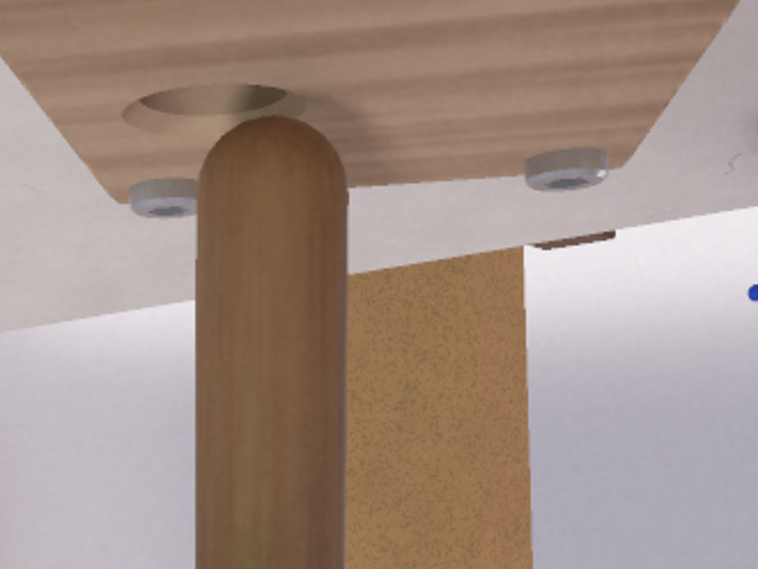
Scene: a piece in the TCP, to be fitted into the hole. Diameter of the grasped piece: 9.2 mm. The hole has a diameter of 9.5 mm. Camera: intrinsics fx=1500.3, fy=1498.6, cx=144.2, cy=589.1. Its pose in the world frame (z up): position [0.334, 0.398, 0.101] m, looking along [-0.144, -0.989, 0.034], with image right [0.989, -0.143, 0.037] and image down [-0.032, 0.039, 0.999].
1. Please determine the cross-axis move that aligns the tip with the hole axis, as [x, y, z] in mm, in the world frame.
[-3.8, -3.9, 0.0]
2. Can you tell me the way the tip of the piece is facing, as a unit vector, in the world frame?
[0.04, 0.03, -1.00]
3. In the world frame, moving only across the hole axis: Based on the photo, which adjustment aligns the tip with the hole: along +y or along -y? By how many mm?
-y, 4 mm
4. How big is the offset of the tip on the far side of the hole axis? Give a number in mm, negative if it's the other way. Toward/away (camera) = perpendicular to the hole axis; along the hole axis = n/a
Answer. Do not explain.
-4
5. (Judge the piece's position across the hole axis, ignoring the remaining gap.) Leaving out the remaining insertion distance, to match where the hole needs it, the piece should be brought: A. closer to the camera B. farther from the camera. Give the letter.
B
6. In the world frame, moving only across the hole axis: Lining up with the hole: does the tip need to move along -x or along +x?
-x
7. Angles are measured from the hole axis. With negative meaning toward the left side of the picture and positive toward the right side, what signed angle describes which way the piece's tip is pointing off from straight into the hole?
+2°
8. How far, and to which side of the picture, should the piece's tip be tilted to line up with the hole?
2° to the left
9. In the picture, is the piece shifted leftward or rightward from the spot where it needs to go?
It's shifted rightward.
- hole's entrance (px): (214, 111)
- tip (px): (272, 119)
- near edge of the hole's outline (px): (211, 89)
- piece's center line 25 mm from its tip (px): (270, 534)
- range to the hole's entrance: 9.9 cm
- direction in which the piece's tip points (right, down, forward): [0.00, -1.00, -0.07]
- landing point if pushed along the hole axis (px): (271, 89)
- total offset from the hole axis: 5 mm
